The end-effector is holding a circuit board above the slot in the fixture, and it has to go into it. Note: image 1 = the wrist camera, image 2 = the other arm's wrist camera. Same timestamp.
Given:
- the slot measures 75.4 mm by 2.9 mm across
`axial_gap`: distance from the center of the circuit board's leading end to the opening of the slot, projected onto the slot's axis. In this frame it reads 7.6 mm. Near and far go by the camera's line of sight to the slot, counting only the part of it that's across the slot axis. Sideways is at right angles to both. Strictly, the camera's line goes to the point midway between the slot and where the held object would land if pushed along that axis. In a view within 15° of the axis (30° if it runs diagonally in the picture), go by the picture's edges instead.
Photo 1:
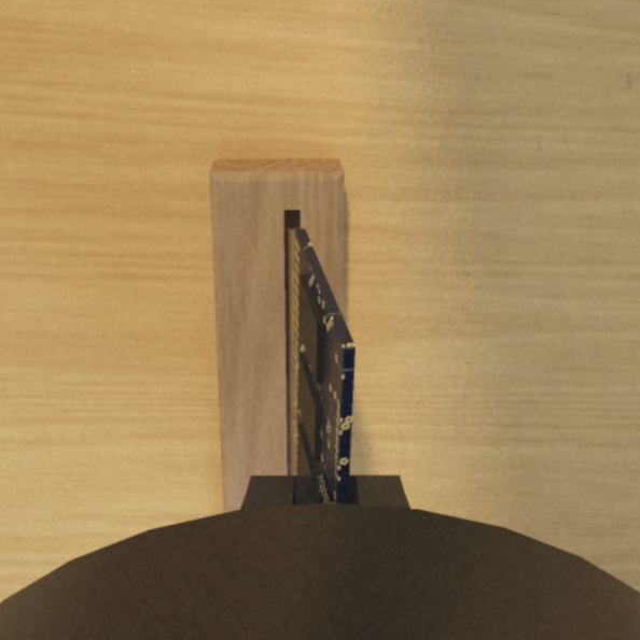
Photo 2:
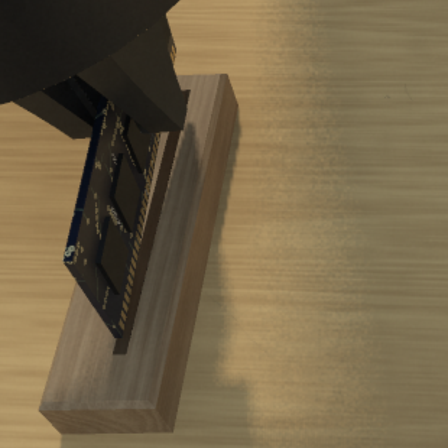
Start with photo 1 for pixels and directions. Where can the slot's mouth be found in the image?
[293, 399]
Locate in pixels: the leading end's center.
[298, 413]
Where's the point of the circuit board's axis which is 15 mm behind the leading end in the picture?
[313, 470]
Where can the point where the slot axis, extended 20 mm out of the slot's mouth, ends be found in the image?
[297, 459]
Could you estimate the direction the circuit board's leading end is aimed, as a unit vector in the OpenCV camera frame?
[-0.22, -0.41, 0.88]
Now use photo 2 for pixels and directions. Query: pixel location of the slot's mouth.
[155, 208]
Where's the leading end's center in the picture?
[148, 182]
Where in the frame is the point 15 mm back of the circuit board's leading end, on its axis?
[132, 144]
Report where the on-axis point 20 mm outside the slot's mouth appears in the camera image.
[124, 149]
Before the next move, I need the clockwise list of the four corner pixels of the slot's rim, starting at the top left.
[179, 91], [190, 90], [126, 353], [112, 353]
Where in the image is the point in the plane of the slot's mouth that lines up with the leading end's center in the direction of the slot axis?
[159, 203]
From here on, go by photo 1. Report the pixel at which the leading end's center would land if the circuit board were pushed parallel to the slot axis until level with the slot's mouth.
[296, 392]
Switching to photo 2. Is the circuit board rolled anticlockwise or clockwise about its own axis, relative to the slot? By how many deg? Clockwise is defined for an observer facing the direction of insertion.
0 deg
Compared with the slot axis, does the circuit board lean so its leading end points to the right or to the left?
left
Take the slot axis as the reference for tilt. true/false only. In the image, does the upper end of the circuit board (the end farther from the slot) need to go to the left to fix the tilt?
true
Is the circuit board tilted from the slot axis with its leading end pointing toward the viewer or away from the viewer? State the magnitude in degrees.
11 deg away
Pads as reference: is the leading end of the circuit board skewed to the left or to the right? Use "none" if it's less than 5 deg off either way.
left
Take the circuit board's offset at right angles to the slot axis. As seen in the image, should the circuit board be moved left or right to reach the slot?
Left
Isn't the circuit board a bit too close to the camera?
No
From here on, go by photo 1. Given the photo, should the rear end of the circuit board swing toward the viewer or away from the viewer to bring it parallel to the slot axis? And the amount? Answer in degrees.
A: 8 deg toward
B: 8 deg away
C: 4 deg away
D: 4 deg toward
A
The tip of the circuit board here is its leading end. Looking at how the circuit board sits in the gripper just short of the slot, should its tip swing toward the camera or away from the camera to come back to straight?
Its tip should swing 8° away from the camera.
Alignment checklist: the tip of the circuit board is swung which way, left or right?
left
